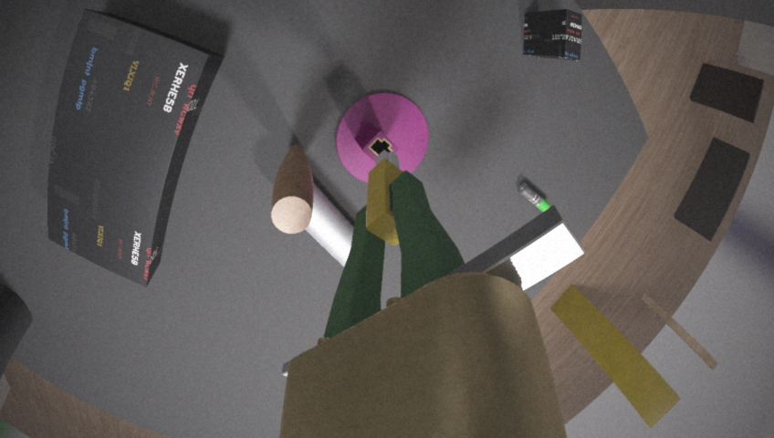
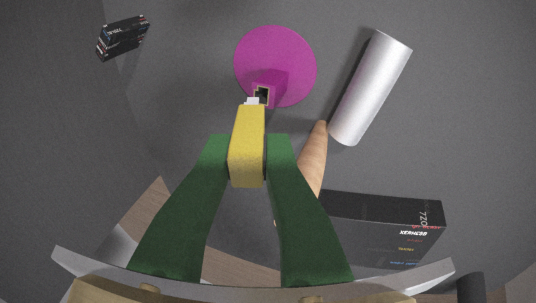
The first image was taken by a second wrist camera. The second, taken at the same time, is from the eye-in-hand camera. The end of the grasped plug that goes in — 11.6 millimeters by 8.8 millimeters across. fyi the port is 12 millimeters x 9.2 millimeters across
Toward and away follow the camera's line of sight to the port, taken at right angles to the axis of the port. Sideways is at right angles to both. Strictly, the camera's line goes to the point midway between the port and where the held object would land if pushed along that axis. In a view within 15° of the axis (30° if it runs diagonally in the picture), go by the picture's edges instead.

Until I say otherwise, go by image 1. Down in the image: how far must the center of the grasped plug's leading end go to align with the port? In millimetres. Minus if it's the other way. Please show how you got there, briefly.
Leading end at (388,159), port at (380,149)
Gap along the axis ≈ 17.2 mm
Pushed straight in, it lands at (381,151)
Its miss has a component of 2.0 px down in the image
Scale that way ≈ 1.57 px/mm
Offset = 2.0 / 1.57 = 1.3 mm
Answer: -1.3
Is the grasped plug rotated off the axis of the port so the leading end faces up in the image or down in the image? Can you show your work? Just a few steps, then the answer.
Leading end at (388,159)
50 mm back along its center line: (389,219)
If it were straight, that would be at (417,192)
The difference has a component of 27.5 px down in the image
At about 2.11 px/mm, that's 27.5 / 2.11 = 13.0 mm
Its rear end leans asin(13.0 / 50) = 15° that way, so its leading end points up in the image
Answer: up
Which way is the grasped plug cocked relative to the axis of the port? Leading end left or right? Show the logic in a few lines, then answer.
Leading end at (388,159)
50 mm back along its center line: (389,219)
If it were straight, that would be at (417,192)
The difference has a component of 25.2 px left
At about 2.24 px/mm, that's 25.2 / 2.24 = 11.2 mm
Its rear end leans asin(11.2 / 50) = 13° that way, so its leading end points right
Answer: right
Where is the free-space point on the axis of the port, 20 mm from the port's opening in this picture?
(389,158)
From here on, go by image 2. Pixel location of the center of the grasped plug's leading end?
(253,105)
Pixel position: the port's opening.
(262,95)
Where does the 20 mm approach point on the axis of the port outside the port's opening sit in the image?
(250,108)
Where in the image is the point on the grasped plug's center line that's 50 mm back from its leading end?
(247,162)
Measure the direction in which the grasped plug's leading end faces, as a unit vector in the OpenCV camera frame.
[0.00, -0.63, 0.77]
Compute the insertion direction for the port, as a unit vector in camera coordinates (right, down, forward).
[0.34, -0.59, 0.73]
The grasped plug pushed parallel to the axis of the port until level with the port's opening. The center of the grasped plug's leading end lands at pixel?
(264,94)
